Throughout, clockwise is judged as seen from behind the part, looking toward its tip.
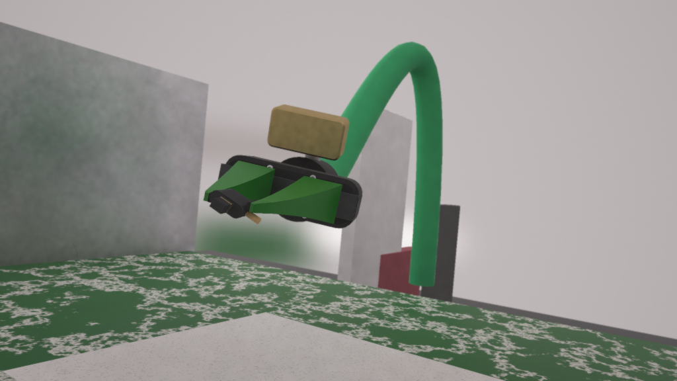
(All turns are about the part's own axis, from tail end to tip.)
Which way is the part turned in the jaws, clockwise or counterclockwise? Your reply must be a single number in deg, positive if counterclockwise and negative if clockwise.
21
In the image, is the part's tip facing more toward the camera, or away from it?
Toward
